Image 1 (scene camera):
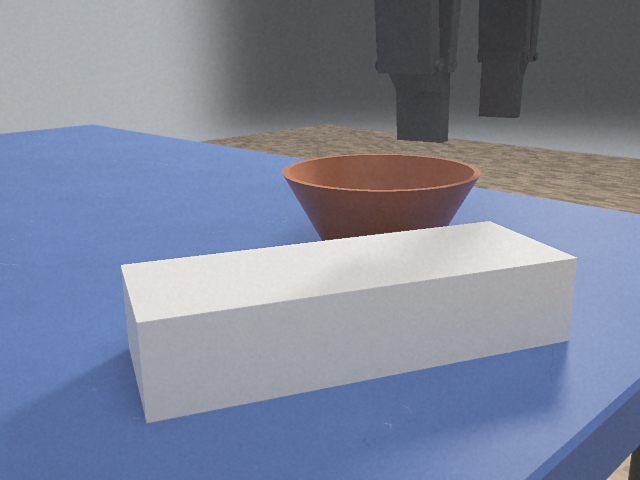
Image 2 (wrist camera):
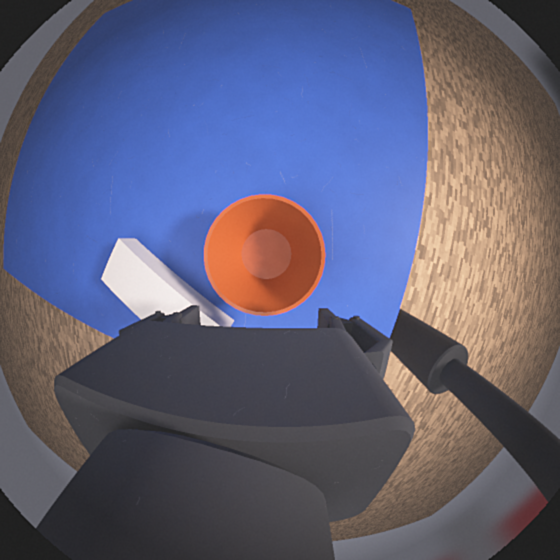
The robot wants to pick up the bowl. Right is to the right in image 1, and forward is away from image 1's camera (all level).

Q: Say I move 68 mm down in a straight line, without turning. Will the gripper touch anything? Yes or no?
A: Yes
